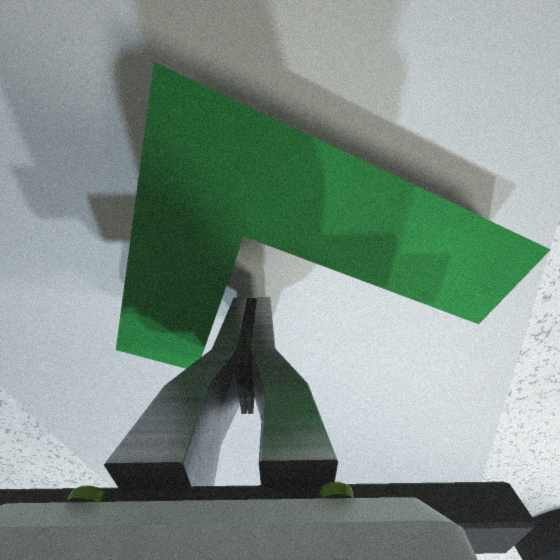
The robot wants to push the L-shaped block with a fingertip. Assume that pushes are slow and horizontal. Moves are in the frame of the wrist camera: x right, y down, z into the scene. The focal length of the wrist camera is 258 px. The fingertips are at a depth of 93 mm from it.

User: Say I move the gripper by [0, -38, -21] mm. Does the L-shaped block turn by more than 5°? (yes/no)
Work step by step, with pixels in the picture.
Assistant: The push goes from [253, 320] to [245, 197].
In the picture, it goes mostly up.
The center of mass is at [286, 237].
The push's line passes left of the center of mass.
Pushing up, left of the center of mass, turns it clockwise.
Answer: yes
